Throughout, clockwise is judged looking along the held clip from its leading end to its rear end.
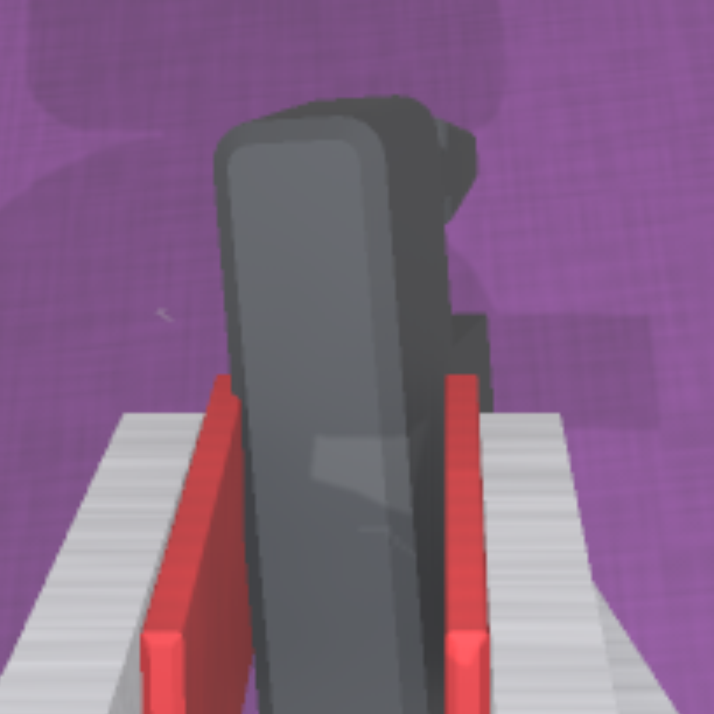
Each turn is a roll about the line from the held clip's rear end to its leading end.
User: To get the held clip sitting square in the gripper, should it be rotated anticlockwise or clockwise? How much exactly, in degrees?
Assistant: anticlockwise, 4°
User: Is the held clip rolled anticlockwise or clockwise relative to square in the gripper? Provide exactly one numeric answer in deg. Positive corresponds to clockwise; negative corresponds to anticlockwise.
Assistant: 4
